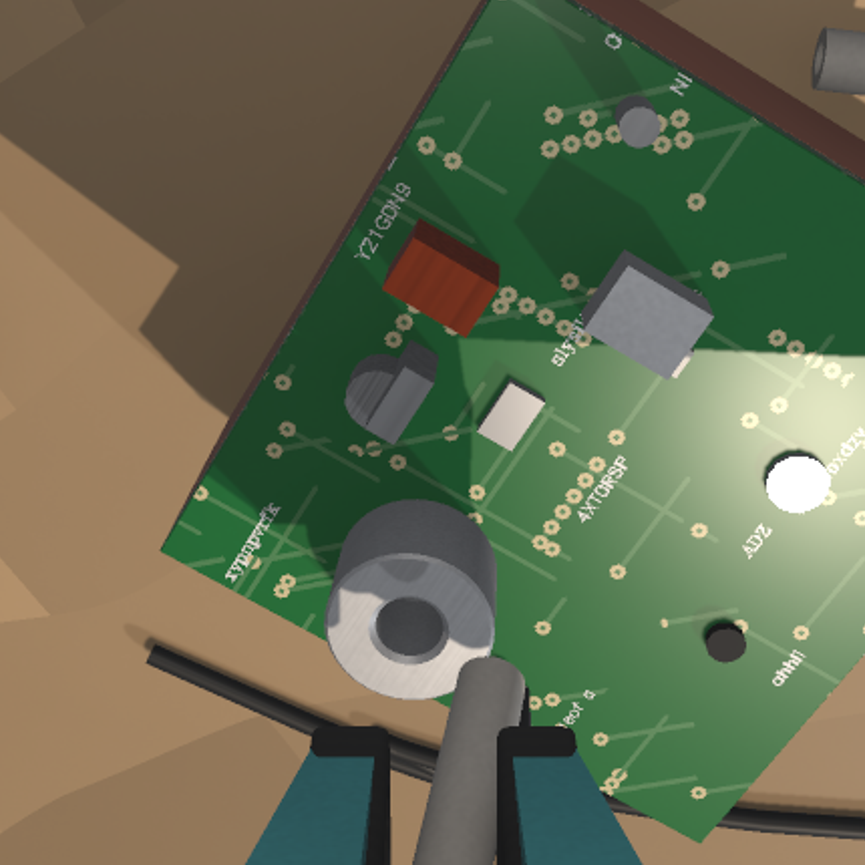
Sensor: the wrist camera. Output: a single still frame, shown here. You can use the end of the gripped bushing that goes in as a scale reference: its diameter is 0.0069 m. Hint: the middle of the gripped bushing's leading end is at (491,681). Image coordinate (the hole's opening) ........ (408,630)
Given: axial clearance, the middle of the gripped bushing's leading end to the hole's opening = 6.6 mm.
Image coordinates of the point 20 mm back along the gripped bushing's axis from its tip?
(456,849)

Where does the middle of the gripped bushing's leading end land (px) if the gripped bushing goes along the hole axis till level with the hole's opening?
(493,643)

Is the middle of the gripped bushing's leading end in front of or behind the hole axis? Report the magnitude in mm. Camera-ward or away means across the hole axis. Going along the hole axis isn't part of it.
Behind, 0.5 mm

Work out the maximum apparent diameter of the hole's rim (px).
68 px

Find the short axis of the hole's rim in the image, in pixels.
58 px

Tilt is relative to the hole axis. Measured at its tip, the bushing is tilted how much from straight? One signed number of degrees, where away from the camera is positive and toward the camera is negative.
-10°

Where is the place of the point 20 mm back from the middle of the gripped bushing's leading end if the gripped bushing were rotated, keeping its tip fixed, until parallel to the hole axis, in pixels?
(485,824)

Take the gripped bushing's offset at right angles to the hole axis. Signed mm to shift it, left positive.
9.1 mm

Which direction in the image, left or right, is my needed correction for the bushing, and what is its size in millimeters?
Left, 9.1 mm
